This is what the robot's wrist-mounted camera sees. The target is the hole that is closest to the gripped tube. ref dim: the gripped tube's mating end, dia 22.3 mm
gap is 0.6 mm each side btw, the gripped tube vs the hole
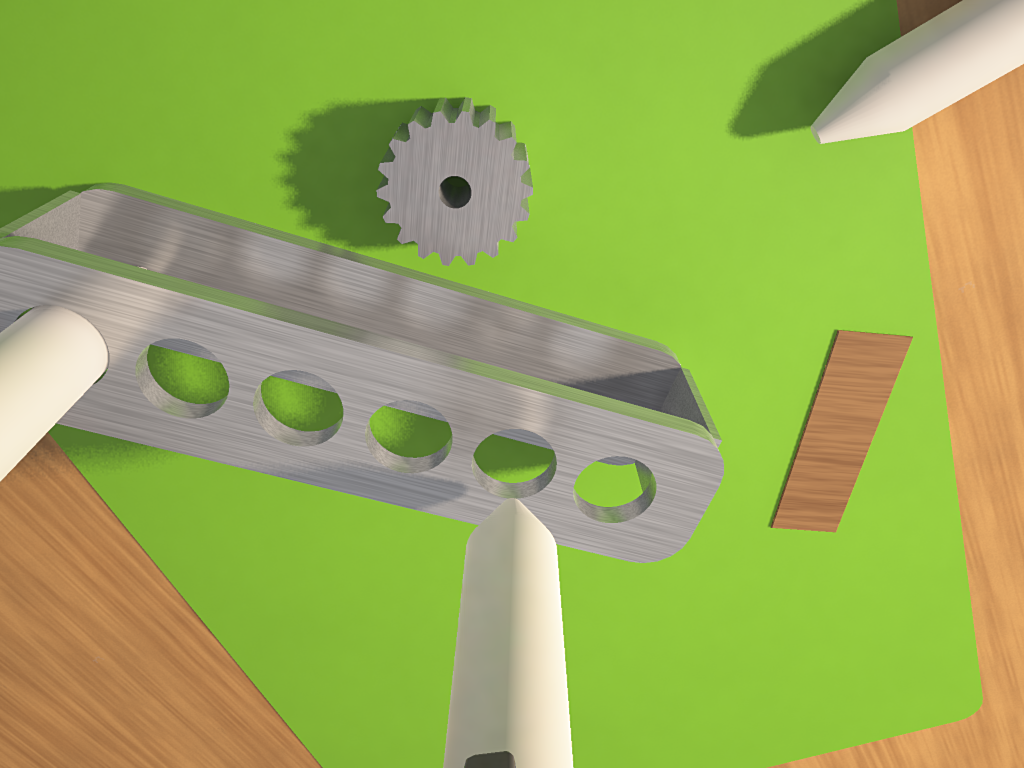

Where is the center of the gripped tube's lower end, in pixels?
(511, 506)

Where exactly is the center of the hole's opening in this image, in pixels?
(514, 464)

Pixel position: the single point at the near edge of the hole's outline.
(513, 428)

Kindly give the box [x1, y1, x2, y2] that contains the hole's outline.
[471, 429, 556, 498]

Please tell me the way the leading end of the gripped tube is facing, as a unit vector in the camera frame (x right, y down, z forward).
[0.01, -0.41, 0.91]

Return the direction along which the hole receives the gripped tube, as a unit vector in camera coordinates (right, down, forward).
[-0.02, -0.49, 0.87]

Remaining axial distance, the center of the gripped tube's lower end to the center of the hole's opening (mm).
10 mm

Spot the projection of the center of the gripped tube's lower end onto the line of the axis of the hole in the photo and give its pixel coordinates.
(515, 487)

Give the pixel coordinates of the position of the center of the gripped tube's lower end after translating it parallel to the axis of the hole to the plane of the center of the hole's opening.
(511, 483)

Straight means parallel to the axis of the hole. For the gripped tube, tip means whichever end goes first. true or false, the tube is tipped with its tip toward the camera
false

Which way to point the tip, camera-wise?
Toward the camera.

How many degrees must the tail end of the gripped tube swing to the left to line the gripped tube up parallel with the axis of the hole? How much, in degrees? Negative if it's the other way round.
-1

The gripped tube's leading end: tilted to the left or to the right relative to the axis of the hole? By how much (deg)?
1° right

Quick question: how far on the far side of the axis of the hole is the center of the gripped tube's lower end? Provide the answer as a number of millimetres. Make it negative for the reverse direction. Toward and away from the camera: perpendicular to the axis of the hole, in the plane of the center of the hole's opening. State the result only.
6

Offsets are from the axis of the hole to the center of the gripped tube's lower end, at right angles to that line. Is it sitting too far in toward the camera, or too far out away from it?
Too far out away from it
